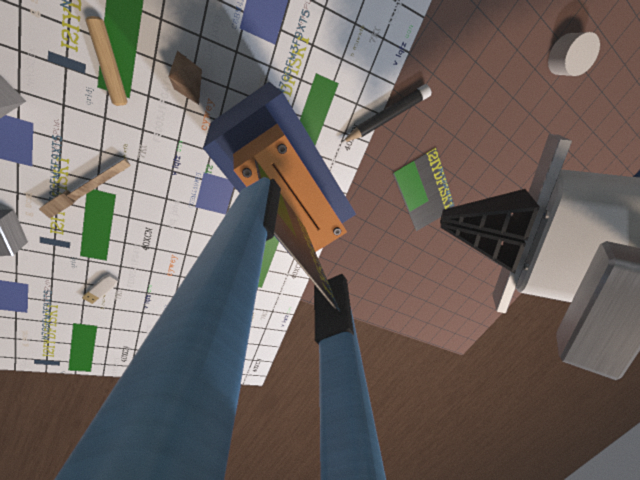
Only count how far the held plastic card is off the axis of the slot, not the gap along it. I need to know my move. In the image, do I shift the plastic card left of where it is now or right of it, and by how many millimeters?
Right of it, 8.4 mm
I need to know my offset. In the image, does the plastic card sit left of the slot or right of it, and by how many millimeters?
Left of it, 8.4 mm
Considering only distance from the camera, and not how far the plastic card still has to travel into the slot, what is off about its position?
It is too close to the camera
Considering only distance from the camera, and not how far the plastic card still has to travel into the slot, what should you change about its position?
Move it farther from the camera
